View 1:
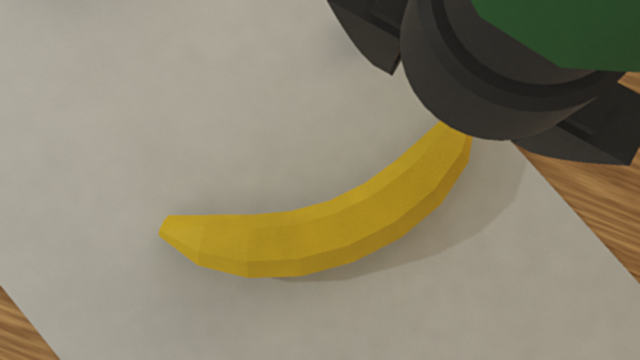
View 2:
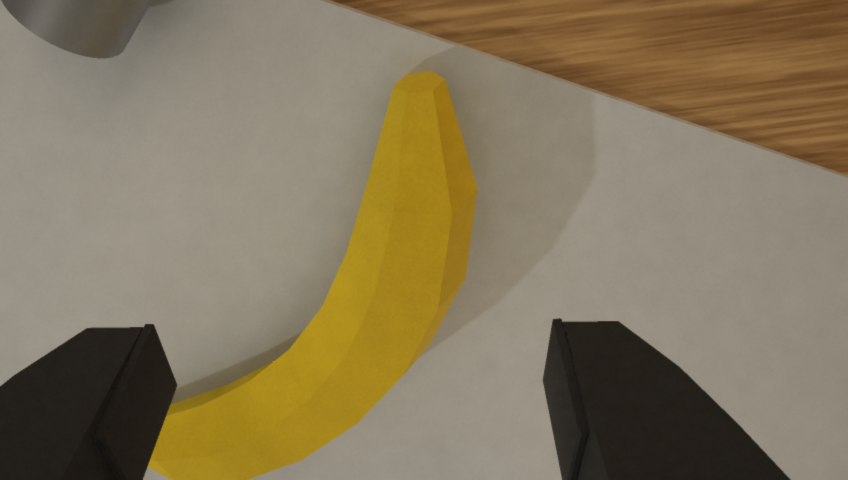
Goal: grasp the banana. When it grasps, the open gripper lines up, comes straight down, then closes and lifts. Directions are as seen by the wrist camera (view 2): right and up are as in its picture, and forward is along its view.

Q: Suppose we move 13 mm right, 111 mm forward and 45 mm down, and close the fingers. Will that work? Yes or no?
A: No

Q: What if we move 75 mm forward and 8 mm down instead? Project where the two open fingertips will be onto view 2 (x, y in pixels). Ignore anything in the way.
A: (280, 333) and (492, 331)

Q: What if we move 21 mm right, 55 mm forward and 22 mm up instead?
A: (348, 219) and (589, 216)

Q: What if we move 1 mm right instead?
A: (172, 354) and (552, 349)
